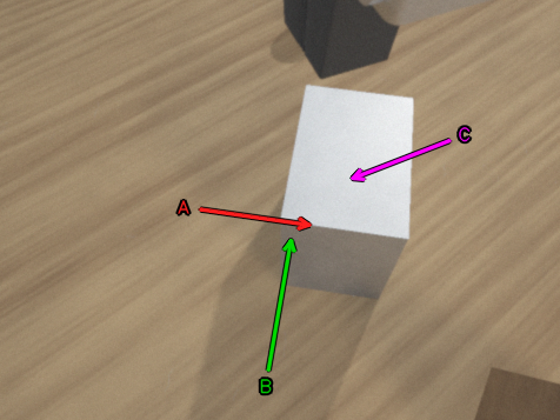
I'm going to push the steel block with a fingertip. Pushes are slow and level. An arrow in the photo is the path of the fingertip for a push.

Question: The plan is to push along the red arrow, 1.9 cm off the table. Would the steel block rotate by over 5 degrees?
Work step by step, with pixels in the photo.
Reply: The push goes from (200, 209) to (308, 224).
In the photo, it goes mostly right.
The center of mass is at (343, 196). Projected to the push's height, it's at (340, 210).
The push's line passes below the center of mass.
Pushing right, below the center of mass, turns it counterclockwise.
Answer: Yes.
